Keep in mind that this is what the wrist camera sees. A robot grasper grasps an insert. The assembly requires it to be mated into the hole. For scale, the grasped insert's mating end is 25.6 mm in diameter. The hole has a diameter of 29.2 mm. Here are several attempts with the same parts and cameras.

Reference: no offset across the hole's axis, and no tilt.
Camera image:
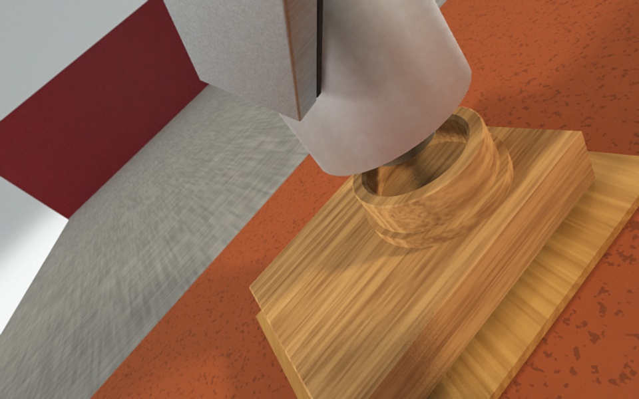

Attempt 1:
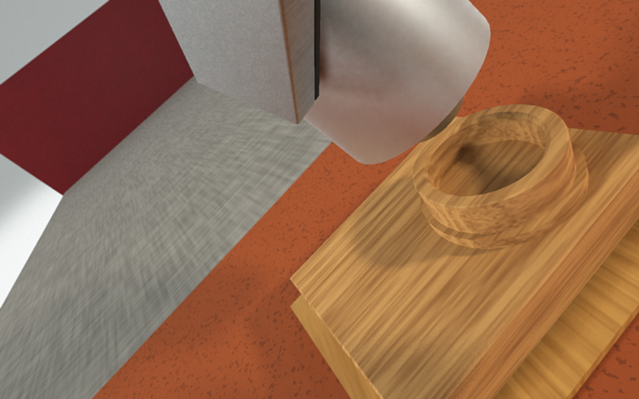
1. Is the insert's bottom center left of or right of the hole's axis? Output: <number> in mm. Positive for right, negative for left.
-6.2
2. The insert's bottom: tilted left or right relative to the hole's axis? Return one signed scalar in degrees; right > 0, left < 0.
17
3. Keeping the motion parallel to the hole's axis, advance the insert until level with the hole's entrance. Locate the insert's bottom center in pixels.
(453, 153)
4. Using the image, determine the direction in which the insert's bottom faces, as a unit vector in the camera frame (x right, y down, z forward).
[0.78, 0.47, 0.40]

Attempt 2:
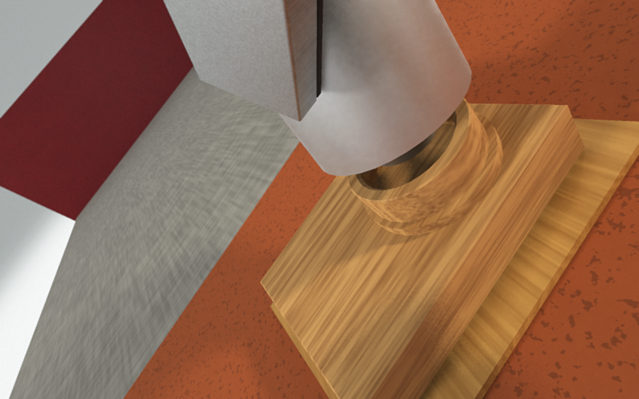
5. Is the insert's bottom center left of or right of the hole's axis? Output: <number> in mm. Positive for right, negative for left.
0.6
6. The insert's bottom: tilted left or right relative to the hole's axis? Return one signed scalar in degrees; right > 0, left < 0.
-6
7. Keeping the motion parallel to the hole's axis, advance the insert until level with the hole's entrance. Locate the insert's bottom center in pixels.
(406, 145)
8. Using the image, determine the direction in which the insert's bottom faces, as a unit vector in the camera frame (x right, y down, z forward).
[0.60, 0.64, 0.48]

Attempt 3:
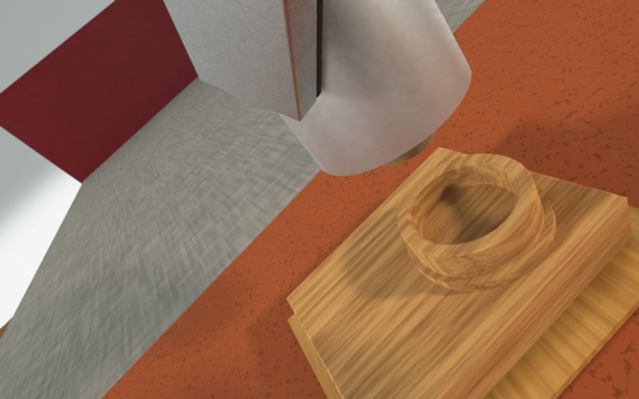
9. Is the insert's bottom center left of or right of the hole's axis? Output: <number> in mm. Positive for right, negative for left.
-4.8
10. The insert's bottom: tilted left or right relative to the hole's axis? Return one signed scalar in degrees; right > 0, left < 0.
2
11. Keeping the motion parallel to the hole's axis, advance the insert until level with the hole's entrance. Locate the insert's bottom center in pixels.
(437, 198)
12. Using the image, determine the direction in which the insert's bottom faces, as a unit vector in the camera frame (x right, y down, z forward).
[0.60, 0.64, 0.48]

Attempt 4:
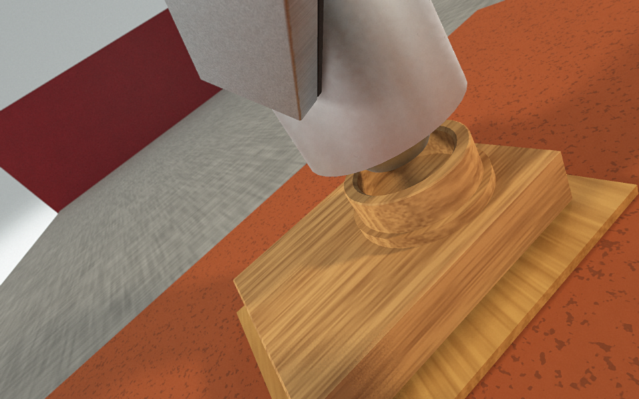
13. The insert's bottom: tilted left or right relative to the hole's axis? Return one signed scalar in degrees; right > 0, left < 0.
1
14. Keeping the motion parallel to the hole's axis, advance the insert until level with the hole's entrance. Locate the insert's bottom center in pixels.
(404, 167)
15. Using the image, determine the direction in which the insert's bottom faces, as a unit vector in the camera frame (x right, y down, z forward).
[0.53, 0.71, 0.46]
